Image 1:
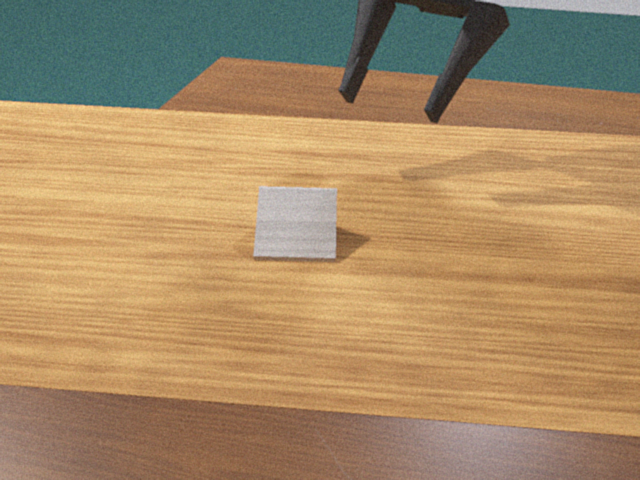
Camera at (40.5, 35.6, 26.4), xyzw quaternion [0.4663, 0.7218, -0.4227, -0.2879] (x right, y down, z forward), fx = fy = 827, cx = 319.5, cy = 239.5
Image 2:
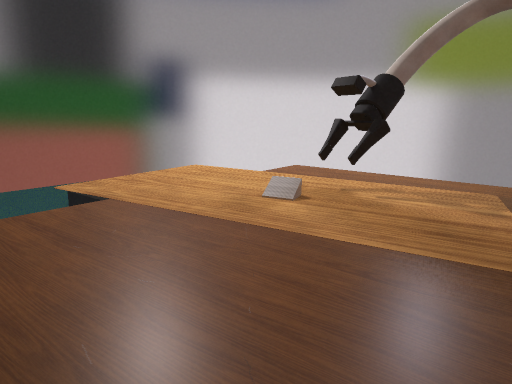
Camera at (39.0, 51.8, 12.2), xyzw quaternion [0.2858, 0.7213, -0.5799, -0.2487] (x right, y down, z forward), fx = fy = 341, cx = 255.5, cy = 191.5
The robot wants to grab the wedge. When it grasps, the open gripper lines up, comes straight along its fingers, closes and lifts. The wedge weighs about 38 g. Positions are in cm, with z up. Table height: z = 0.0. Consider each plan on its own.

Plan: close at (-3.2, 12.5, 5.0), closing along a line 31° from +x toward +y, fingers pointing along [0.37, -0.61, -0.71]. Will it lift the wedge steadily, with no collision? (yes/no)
no

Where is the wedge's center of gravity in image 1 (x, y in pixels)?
(296, 224)

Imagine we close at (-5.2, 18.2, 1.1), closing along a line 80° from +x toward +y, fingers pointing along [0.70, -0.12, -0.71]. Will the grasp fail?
Yes
